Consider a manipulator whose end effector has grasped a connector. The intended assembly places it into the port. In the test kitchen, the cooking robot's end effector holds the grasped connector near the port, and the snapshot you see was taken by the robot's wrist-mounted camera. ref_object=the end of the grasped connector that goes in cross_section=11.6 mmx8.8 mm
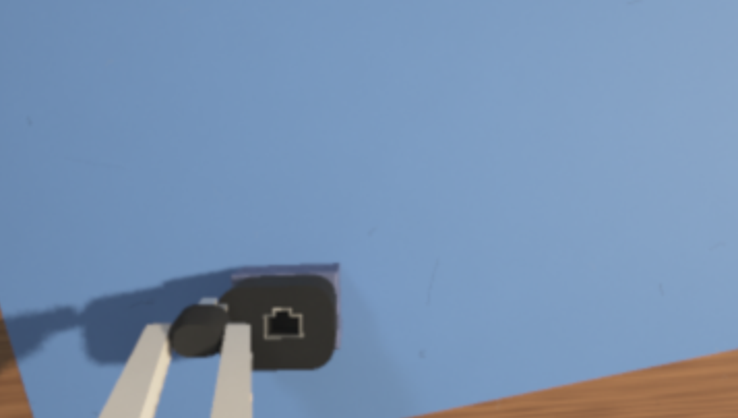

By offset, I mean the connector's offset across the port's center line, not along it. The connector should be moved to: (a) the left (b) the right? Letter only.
b
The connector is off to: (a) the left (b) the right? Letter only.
a
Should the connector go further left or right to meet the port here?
right
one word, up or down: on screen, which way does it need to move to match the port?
down
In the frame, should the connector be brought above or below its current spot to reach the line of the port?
Below
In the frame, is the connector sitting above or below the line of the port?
Above
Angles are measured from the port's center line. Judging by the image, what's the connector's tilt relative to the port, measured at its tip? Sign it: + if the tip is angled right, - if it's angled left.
-6°
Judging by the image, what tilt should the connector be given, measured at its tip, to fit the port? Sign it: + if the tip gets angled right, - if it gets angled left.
6°
